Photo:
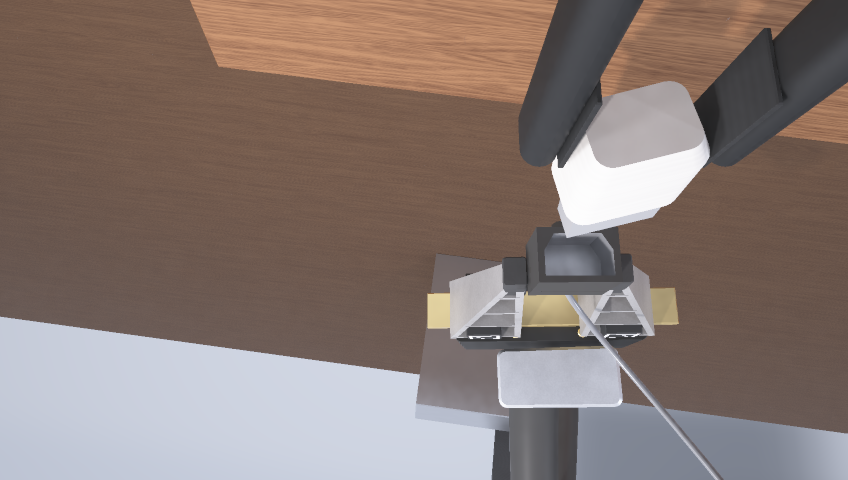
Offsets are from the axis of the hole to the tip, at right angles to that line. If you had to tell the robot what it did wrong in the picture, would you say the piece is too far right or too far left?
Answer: I'd say it's too far left.

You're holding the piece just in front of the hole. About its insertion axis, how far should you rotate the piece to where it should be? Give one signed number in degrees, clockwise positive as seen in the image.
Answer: +13°

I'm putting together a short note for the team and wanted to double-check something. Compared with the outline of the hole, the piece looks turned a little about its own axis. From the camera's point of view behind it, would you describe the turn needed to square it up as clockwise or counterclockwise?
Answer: Clockwise

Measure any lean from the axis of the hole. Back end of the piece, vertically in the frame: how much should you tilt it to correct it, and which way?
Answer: 2°, down

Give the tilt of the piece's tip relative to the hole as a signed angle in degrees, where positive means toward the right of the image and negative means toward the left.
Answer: +5°

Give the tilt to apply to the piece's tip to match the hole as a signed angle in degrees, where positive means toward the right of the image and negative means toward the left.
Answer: -5°

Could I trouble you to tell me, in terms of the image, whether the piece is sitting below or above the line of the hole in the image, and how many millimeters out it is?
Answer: Above, 2.6 mm

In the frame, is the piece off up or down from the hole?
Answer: up

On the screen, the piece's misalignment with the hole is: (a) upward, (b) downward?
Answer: (a) upward
